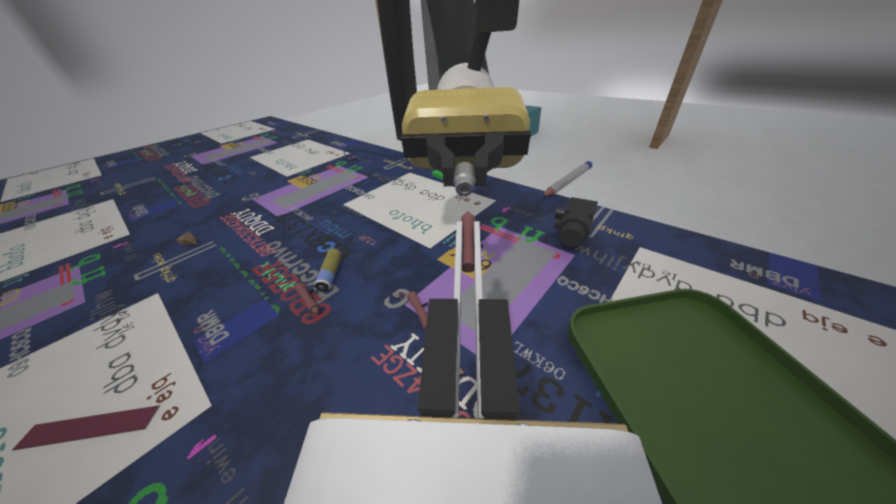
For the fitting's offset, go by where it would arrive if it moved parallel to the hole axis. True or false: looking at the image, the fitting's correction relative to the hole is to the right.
False
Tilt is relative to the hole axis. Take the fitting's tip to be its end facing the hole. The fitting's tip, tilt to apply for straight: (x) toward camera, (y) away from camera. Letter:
y
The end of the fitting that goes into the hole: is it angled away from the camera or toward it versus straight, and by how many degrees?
Toward the camera, 2°
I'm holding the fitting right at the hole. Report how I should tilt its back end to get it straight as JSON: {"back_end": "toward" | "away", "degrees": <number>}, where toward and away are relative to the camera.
{"back_end": "toward", "degrees": 2}
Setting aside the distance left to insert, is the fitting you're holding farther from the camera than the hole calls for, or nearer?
Farther
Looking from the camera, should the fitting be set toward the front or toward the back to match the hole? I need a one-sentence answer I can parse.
It should be set toward the front.
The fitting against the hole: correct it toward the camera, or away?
toward the camera
